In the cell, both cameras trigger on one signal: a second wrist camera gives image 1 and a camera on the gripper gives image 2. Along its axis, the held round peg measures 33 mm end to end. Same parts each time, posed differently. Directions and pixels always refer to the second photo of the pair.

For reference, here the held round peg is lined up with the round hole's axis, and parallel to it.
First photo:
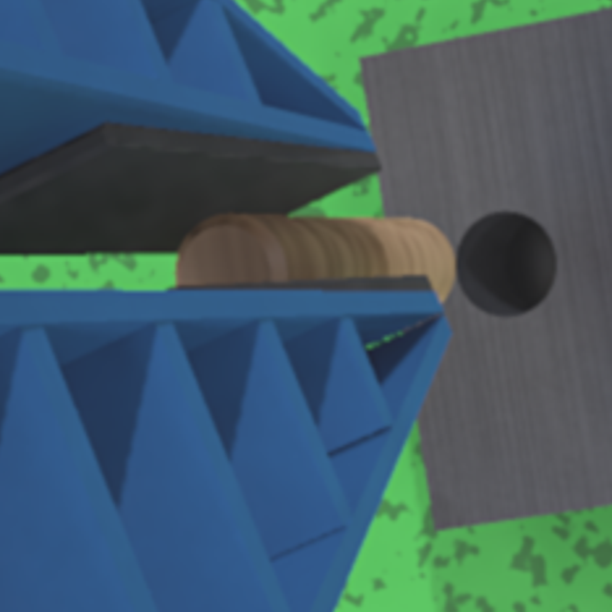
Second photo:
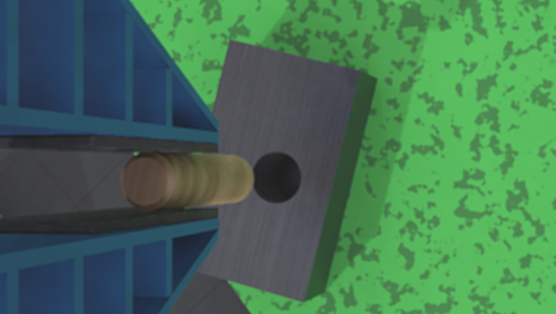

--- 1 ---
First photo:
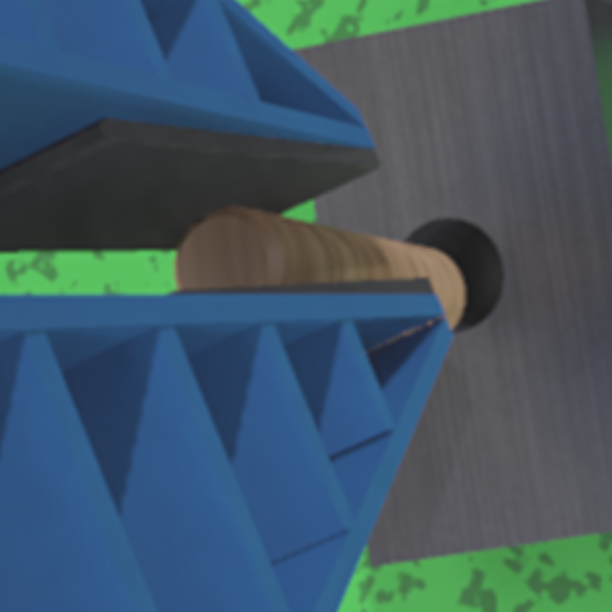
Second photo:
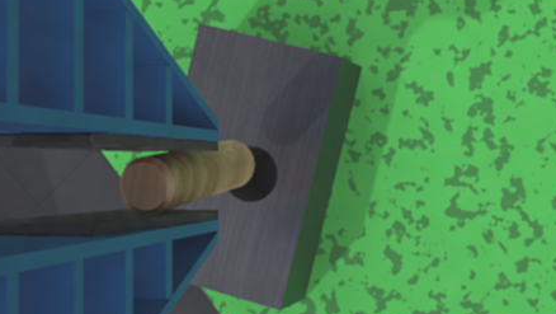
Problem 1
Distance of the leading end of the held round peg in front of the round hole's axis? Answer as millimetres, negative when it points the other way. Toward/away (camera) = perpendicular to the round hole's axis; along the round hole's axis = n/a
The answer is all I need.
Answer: -0.1
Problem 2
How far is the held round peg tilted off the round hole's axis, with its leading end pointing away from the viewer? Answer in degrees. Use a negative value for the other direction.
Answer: 0
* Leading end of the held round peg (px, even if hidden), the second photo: (233, 163)
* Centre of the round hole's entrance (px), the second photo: (250, 174)
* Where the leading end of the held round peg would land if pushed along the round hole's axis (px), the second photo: (249, 163)
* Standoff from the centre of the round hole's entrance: 8.1 mm

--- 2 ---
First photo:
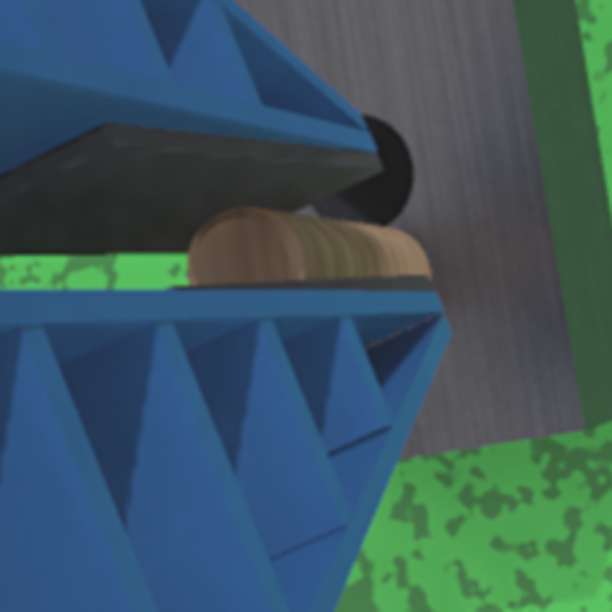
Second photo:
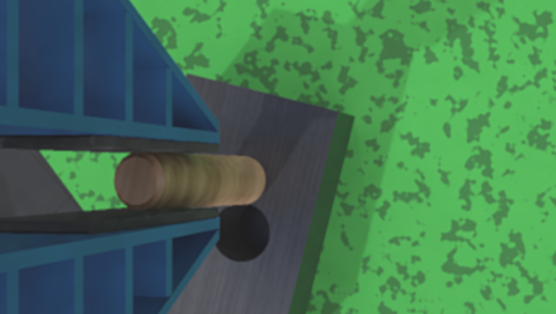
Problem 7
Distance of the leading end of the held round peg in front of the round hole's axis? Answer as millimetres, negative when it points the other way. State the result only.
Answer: 2.2
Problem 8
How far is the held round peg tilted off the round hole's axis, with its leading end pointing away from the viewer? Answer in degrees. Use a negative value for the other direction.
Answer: -10
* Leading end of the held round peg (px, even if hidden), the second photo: (245, 180)
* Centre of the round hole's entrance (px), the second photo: (241, 232)
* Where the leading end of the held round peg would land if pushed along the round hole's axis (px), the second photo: (247, 180)
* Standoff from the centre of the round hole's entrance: 0.7 mm

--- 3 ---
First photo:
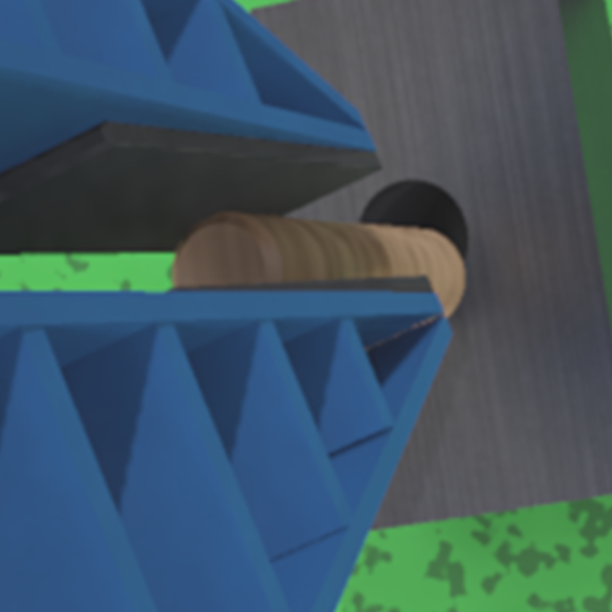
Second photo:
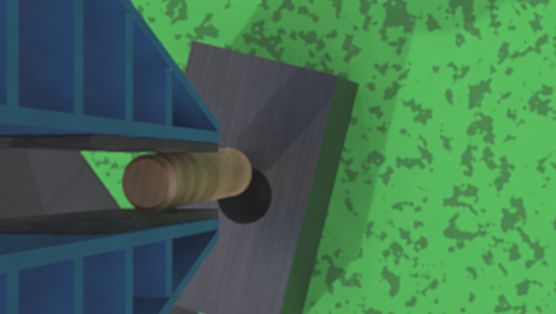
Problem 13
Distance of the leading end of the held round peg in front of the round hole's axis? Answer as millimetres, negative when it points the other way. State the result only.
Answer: -0.8
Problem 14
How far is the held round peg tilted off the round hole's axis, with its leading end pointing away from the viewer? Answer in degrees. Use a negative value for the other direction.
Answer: 1
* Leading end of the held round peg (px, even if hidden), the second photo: (230, 171)
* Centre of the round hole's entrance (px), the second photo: (244, 195)
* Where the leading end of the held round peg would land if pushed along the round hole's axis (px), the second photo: (238, 171)
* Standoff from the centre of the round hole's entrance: 4.0 mm
